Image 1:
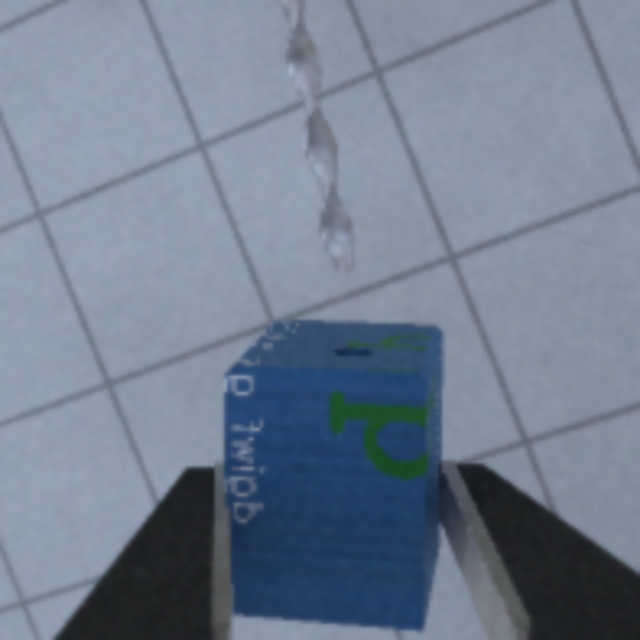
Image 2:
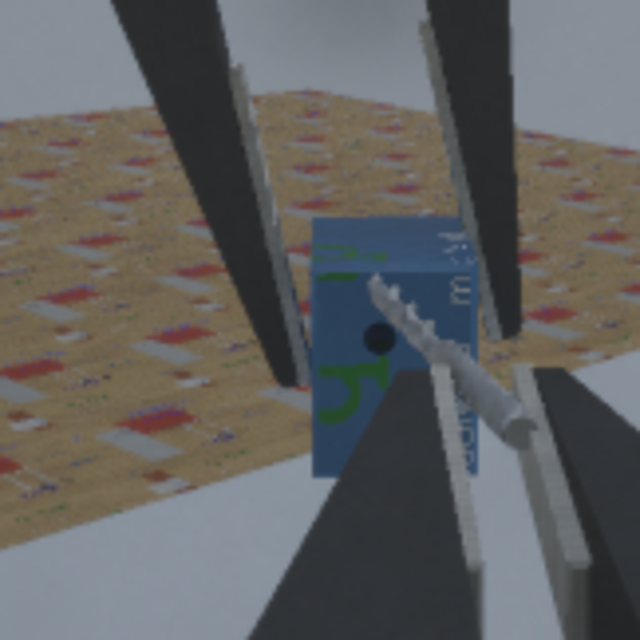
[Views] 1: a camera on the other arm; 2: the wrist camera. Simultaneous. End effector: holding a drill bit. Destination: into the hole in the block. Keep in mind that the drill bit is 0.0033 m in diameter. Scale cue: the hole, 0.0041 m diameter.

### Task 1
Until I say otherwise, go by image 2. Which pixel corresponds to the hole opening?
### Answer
[379, 338]
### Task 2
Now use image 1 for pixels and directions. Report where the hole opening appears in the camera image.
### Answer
[352, 352]
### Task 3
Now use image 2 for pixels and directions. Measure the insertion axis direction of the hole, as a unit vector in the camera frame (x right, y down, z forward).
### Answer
[-0.01, -0.13, 0.99]
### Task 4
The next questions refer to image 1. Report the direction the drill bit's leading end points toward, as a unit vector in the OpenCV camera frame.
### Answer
[0.20, 0.97, 0.13]
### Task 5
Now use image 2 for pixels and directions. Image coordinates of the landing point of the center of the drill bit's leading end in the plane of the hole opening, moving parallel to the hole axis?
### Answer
[376, 265]
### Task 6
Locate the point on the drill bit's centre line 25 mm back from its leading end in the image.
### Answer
[429, 339]
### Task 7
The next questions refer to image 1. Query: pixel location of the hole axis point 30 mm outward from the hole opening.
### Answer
[353, 63]
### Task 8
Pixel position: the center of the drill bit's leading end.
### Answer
[344, 270]
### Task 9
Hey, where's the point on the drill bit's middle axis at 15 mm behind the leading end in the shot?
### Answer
[314, 119]
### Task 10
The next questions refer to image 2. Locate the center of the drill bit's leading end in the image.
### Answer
[378, 287]
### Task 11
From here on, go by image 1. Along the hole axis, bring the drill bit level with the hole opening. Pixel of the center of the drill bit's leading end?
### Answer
[343, 371]
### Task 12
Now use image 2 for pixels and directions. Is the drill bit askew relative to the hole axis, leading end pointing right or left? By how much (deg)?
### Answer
11° left
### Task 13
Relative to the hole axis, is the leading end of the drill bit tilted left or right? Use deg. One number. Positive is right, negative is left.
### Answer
-11
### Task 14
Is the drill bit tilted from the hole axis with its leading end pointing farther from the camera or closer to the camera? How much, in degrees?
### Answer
2° farther
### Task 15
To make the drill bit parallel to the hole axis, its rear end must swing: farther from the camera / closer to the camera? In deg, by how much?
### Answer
2° farther
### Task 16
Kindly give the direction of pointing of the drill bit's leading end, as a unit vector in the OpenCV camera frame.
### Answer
[-0.20, -0.07, 0.98]
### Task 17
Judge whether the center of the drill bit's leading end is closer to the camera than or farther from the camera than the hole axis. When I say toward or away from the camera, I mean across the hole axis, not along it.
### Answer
closer
